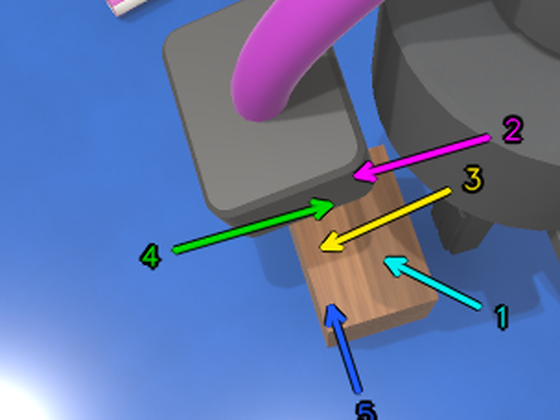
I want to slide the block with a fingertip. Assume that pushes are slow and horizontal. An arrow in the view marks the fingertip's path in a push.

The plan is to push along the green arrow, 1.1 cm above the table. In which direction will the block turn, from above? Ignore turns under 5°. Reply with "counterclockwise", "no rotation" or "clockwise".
clockwise
